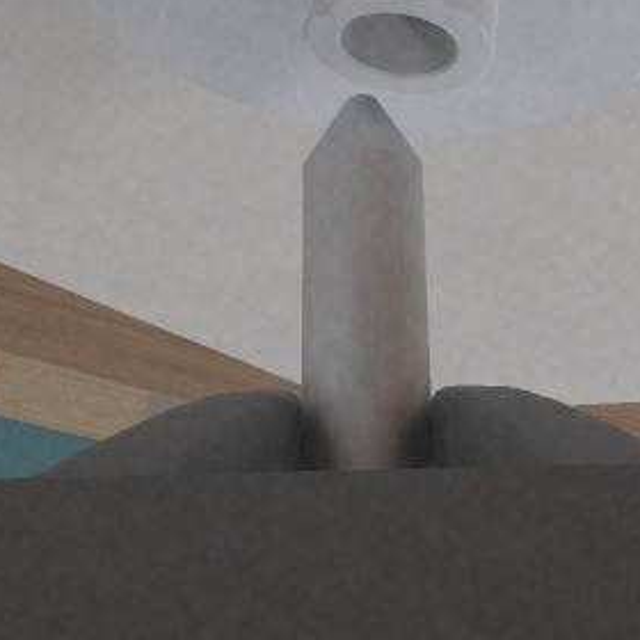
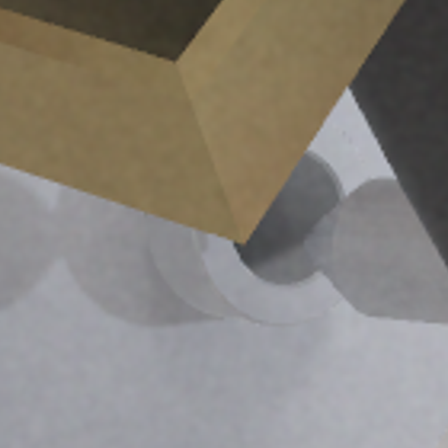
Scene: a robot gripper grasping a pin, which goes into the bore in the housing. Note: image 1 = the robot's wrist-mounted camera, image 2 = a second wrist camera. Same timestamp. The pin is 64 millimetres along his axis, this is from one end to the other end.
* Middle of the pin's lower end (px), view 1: [361, 99]
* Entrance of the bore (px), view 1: [397, 47]
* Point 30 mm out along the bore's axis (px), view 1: [360, 299]
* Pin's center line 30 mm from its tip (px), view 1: [365, 377]
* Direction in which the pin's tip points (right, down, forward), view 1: [-0.02, -0.93, 0.37]
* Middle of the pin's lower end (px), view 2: [315, 243]
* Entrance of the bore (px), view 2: [290, 218]
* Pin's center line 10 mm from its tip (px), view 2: [398, 249]
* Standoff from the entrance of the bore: 7.6 mm
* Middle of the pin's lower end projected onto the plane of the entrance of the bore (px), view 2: [268, 236]
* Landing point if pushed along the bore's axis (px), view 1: [371, 41]
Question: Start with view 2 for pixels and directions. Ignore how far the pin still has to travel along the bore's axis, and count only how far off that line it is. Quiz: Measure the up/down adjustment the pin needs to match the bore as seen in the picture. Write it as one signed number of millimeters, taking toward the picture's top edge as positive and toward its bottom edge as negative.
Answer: +2.1 mm
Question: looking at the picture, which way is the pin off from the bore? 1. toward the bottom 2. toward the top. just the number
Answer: 1
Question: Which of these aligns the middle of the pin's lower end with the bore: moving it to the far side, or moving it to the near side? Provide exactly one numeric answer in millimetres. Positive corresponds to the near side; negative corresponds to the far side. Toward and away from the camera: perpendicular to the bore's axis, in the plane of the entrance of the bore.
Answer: -2.3
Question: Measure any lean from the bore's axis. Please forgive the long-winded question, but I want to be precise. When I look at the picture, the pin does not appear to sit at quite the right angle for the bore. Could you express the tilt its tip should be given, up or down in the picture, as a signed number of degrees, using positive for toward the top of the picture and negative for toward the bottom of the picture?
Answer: +3°
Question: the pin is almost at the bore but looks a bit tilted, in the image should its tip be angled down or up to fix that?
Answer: its tip should be angled up.
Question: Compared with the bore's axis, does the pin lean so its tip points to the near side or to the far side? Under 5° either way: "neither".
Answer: Near side
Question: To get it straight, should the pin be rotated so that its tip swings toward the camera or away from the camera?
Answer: Away from the camera
